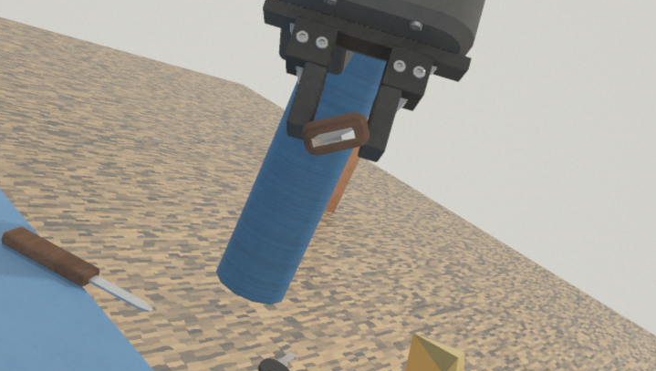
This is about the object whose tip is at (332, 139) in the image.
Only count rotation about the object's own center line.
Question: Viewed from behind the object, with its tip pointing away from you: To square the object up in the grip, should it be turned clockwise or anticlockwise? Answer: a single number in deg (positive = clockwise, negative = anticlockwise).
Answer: -29
